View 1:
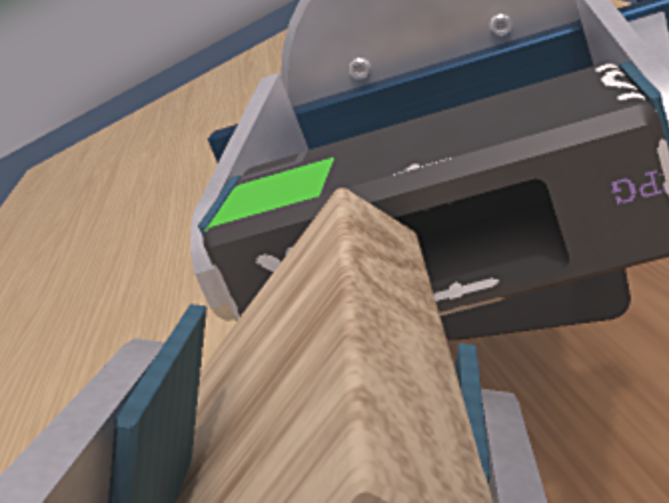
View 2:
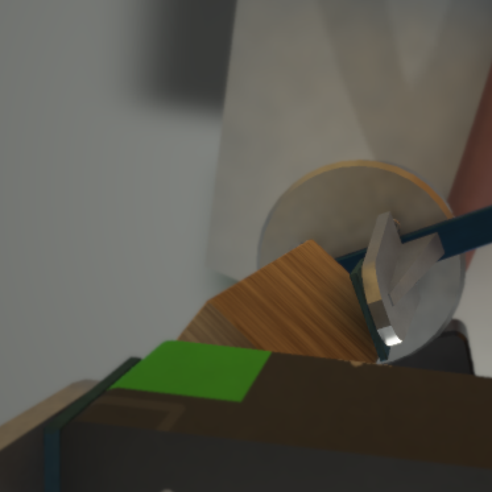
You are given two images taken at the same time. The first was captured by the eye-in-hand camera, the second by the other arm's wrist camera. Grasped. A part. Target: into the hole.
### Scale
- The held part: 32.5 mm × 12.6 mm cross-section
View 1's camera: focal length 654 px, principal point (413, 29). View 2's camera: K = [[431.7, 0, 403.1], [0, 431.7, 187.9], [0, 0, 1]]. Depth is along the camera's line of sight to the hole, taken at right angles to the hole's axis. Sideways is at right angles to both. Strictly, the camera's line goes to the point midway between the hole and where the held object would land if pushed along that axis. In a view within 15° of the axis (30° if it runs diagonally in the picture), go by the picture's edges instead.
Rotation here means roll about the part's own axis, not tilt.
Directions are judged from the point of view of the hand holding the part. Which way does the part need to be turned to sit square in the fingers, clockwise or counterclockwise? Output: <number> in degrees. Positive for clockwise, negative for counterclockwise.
-29

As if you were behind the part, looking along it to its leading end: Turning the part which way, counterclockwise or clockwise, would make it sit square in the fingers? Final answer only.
Counterclockwise

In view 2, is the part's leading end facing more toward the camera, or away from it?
Toward

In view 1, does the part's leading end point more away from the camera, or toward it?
Away

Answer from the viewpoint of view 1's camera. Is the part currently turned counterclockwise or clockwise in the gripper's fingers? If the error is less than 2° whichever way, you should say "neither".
Clockwise
